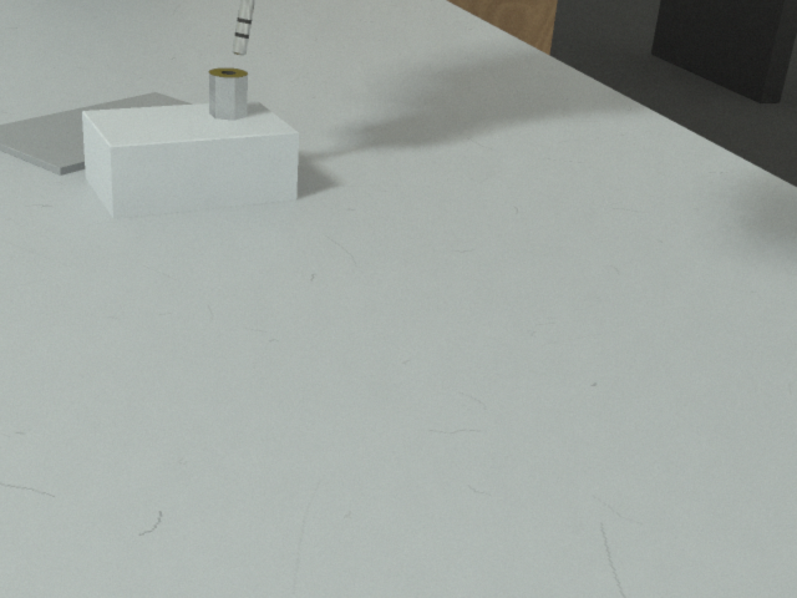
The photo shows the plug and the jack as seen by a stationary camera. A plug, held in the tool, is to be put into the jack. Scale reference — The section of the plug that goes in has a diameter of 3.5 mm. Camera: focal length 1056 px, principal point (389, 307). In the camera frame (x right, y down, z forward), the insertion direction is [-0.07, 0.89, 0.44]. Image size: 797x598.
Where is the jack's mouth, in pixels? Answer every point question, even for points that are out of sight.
(228, 72)

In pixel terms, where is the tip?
(238, 54)

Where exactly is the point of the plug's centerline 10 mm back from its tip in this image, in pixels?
(245, 13)

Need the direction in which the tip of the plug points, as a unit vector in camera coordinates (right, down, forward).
[-0.20, 0.94, 0.26]

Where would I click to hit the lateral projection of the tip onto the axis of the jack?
(228, 52)

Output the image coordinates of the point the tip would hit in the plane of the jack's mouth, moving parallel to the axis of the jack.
(238, 74)

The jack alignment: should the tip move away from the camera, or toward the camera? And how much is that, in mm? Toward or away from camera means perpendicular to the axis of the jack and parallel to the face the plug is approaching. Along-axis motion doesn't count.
away, 2 mm

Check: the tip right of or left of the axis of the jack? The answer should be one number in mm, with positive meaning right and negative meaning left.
2

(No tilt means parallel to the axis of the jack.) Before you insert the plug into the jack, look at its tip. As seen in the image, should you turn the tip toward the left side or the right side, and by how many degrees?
The right side, 9 degrees

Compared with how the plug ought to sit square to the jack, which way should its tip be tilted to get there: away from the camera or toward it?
Away from the camera

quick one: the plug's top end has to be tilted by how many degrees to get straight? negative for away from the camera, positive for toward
+9°
